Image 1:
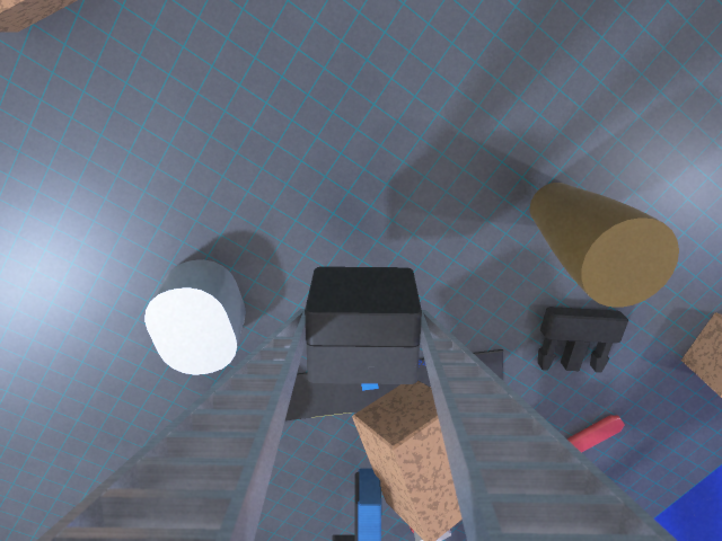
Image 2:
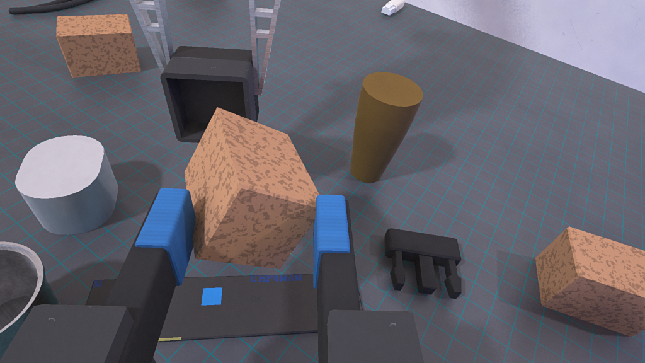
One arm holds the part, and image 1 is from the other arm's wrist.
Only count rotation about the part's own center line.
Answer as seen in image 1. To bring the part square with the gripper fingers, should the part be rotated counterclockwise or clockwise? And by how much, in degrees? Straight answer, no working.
30° clockwise
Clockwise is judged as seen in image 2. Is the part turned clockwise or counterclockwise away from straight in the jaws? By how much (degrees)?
30° clockwise
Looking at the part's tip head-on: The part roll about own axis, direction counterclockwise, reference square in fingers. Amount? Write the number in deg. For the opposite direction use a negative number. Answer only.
30
